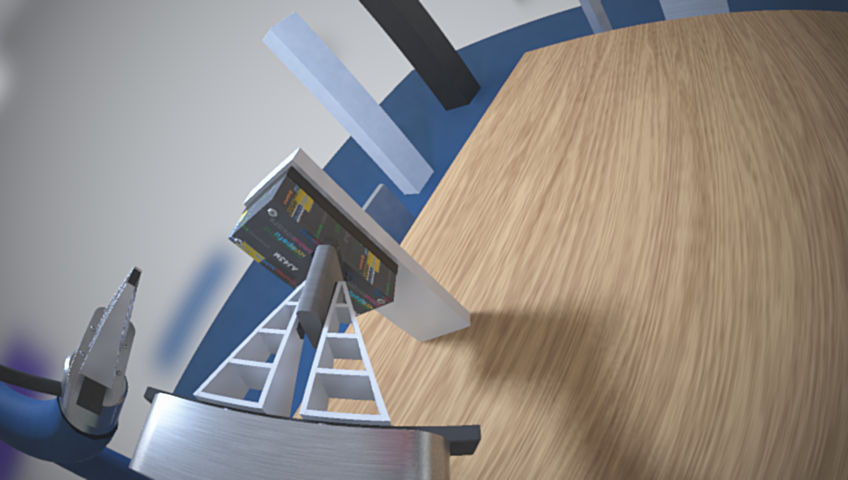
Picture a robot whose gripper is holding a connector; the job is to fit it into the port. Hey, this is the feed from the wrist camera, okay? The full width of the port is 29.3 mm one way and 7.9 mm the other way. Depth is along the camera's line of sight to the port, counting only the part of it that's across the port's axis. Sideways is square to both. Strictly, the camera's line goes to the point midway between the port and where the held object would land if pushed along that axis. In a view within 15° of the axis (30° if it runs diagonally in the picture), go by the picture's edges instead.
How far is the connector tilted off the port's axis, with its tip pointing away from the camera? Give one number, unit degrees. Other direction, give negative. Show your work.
Tip at (335, 256)
30 mm back along its center line: (322, 301)
If it were straight, that would be at (322, 301)
The difference has a component of 0.0 px towards the camera
At about 1.14 px/mm, that's 0.0 / 1.14 = 0.0 mm
Its back end leans asin(0.0 / 30) = 0° that way
Answer: 0

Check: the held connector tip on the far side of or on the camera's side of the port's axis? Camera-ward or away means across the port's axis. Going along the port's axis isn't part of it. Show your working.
Tip at (335, 256), port at (332, 266)
Gap along the axis ≈ 2.4 mm
Pushed straight in, it lands at (336, 253)
Its miss has a component of 14.3 px towards the camera
Scale that way ≈ 1.17 px/mm
Offset = 14.3 / 1.17 = 12.2 mm
Answer: Camera's side

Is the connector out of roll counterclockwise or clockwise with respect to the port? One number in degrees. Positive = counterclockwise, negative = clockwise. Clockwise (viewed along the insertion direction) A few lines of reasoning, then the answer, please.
Across its tip, its midline runs from (328, 256) to (341, 256)
Matched to the port, that would run from (330, 258) to (339, 253)
So it's rolled about 36° clockwise
Answer: -36
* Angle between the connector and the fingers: 6 deg
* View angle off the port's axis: 50 deg
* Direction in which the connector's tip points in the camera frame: [0.03, -0.69, 0.72]
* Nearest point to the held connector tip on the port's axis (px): (331, 270)
